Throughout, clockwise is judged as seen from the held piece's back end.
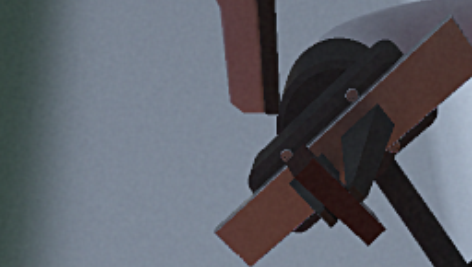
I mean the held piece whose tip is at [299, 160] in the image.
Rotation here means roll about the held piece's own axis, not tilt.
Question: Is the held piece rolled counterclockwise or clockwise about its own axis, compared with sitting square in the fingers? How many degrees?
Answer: Clockwise, 9°

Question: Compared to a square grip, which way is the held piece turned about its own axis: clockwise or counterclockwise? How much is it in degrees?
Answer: Clockwise, 9°
